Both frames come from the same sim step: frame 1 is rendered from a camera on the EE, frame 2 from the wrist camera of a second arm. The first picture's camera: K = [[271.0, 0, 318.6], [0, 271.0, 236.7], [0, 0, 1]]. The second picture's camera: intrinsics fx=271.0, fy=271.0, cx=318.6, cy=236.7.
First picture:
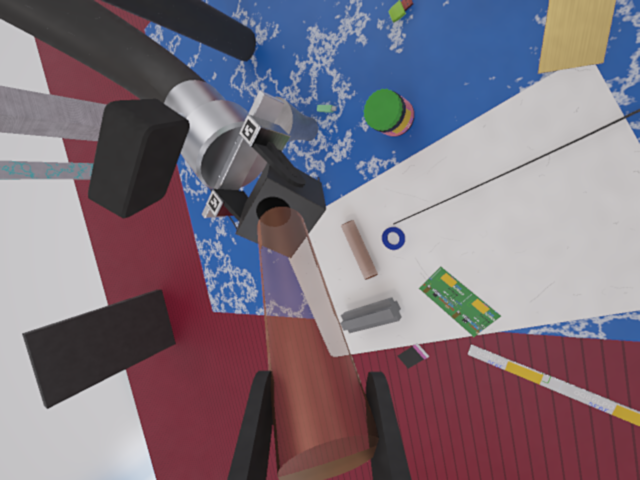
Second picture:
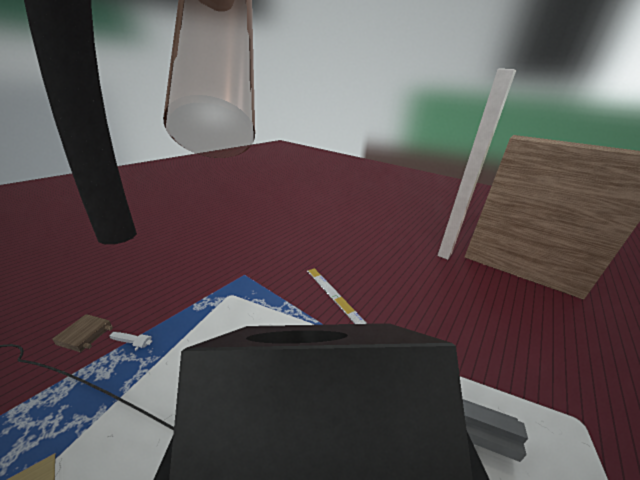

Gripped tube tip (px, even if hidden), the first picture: [281, 226]
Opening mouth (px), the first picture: [273, 212]
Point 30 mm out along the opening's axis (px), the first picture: [270, 235]
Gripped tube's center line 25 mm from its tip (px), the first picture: [287, 256]
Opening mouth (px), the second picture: [297, 335]
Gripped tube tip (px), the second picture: [211, 133]
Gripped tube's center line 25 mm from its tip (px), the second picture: [214, 70]
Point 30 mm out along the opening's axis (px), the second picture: [297, 220]
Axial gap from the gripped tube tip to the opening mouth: 54.7 mm
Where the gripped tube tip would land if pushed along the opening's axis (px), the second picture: [194, 339]
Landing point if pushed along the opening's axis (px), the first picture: [284, 182]

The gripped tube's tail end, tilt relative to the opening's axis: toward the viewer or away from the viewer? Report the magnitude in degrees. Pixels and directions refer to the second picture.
Away, 9°

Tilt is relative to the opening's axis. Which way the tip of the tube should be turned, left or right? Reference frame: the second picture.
It should be turned to the left.
